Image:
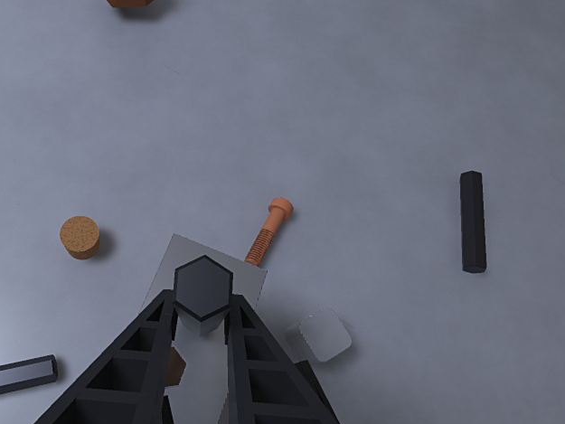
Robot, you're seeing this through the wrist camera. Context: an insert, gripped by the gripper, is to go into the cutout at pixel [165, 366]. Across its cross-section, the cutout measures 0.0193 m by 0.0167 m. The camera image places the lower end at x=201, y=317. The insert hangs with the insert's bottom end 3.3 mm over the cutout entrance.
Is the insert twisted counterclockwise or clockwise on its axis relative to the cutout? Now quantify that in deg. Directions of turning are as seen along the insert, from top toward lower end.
counterclockwise, 17 degrees

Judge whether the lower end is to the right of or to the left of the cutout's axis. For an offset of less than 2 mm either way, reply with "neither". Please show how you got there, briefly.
Lower end at x=201, y=317, cutout at x=165, y=366
Gap along the axis ≈ 3.3 mm
Pushed straight in, it lands at x=200, y=318
Its miss has a component of 34.3 px right
Scale that way ≈ 2.17 px/mm
Offset = 34.3 / 2.17 = 15.8 mm
Final answer: right

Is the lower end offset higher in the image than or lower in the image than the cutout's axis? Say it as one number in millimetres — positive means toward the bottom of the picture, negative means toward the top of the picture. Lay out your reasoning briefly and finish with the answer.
Lower end at x=201, y=317, cutout at x=165, y=366
Gap along the axis ≈ 3.3 mm
Pushed straight in, it lands at x=200, y=318
Its miss has a component of 48.4 px toward the top of the picture
Scale that way ≈ 2.24 px/mm
Offset = 48.4 / 2.24 = 21.6 mm
Final answer: -21.6

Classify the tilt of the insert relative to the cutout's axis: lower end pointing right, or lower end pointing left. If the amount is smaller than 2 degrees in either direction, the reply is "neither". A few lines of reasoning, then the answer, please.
Lower end at x=201, y=317
50 mm back along its center line: x=201, y=305
If it were straight, that would be at x=221, y=291
The difference has a component of 19.5 px left
At about 2.79 px/mm, that's 19.5 / 2.79 = 7.0 mm
Its top leans asin(7.0 / 50) = 8° that way, so its lower end points right
Final answer: right

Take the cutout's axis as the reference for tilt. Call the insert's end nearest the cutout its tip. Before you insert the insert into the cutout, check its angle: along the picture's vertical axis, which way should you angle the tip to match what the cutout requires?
Down
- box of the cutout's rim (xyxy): [145, 346, 185, 387]
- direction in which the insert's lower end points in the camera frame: [0.03, 0.29, 0.96]
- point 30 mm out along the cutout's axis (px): x=171, y=360
